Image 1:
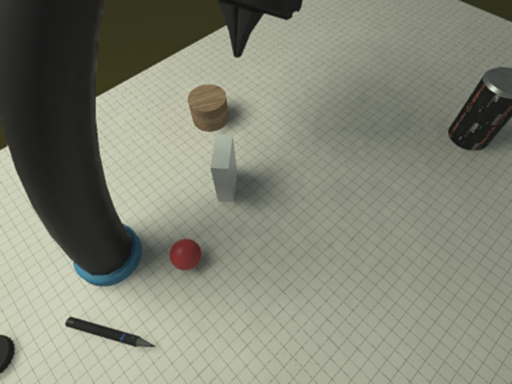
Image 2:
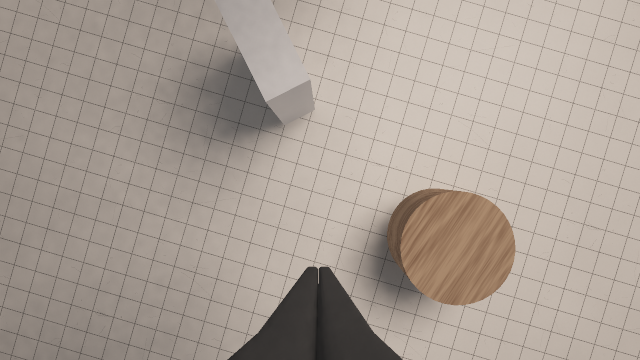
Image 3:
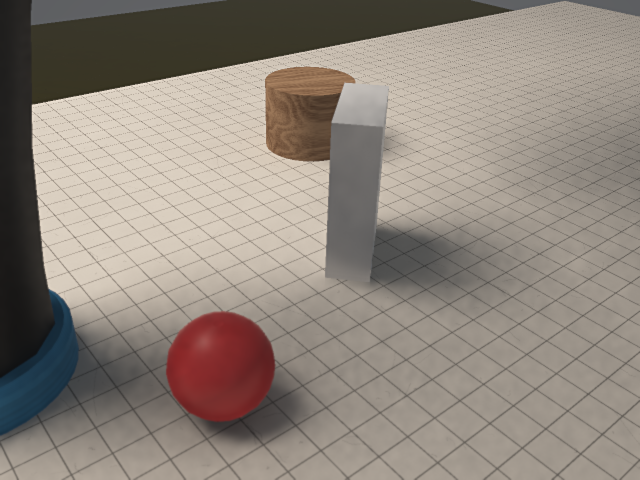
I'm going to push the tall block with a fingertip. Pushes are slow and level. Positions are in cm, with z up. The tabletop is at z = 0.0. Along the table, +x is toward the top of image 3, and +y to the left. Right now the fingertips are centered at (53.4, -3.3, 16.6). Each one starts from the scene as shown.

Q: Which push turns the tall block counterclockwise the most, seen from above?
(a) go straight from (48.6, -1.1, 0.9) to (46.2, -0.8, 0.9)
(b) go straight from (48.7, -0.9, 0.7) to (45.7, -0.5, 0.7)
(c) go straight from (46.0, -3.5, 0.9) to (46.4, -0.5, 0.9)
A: (c)

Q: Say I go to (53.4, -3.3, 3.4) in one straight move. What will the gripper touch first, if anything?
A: Nothing

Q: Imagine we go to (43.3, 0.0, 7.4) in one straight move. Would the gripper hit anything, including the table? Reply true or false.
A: true
